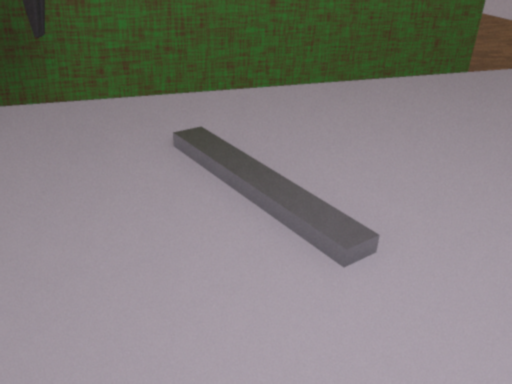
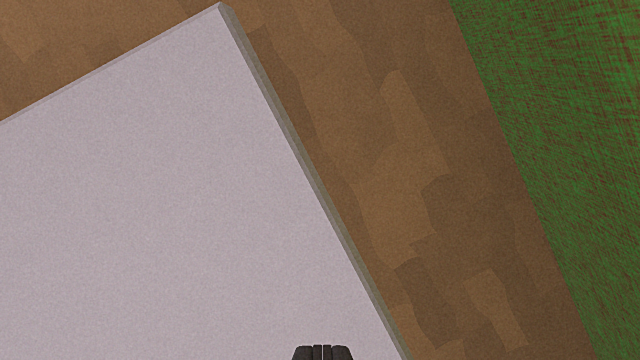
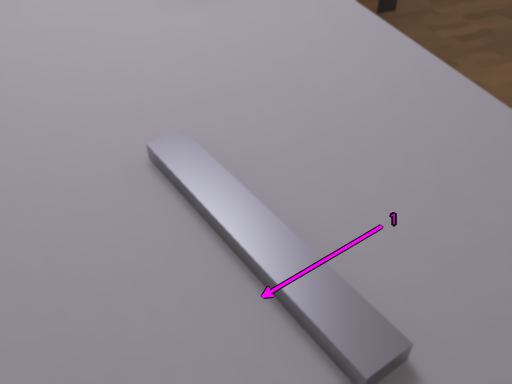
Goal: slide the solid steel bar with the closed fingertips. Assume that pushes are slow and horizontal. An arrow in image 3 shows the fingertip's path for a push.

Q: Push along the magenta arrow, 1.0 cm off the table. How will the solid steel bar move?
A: It slides, and turns clockwise by about 20° (seen from above).
